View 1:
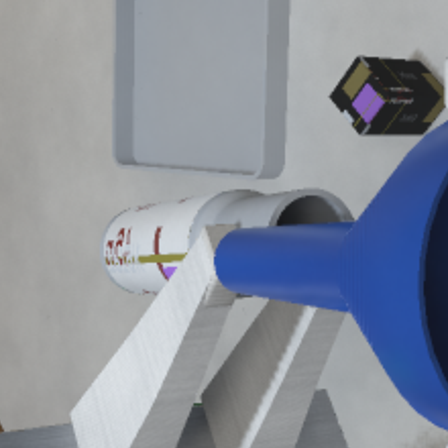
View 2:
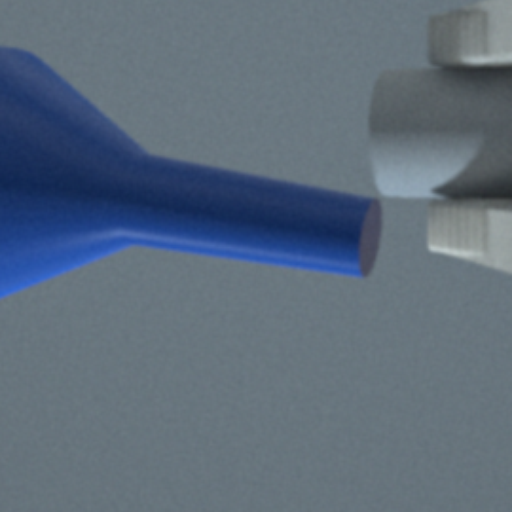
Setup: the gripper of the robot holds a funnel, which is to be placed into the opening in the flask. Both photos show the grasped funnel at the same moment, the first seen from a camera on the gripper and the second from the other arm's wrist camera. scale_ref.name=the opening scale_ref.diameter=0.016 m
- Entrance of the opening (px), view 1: (312, 238)
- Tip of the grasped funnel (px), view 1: (242, 260)
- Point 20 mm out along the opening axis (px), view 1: (367, 234)
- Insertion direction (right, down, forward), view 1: [-0.40, -0.01, 0.92]
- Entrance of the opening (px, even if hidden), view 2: (388, 132)
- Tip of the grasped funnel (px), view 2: (370, 238)
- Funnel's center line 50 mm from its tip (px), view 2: (73, 187)
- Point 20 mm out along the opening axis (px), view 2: (263, 132)
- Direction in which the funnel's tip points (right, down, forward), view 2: [0.92, 0.13, -0.36]
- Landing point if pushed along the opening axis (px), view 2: (382, 238)
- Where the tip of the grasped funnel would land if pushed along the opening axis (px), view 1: (238, 261)

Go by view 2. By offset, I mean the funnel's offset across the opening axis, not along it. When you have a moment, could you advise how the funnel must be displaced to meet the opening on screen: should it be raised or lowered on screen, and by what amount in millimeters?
Raised, 15 mm

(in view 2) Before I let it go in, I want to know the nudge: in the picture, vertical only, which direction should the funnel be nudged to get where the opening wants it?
Up

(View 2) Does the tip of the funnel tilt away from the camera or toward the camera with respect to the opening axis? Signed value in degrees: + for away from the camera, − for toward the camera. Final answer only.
3

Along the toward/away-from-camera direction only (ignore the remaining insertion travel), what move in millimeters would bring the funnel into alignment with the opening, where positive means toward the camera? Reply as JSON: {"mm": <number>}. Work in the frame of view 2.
{"mm": -2}

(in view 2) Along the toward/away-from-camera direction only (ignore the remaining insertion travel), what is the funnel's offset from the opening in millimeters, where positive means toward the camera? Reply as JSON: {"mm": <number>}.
{"mm": 2}

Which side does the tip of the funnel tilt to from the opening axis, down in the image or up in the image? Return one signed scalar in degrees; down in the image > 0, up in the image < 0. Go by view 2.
7

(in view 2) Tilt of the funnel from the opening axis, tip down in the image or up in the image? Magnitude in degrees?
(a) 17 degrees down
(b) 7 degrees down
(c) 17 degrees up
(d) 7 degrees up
b

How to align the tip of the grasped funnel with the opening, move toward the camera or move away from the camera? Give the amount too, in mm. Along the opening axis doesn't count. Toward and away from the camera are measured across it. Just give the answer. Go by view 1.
Away, 15 mm

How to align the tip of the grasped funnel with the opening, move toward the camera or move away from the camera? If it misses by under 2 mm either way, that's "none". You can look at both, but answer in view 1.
Away

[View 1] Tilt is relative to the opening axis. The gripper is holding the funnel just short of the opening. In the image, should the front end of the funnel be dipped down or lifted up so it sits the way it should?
down
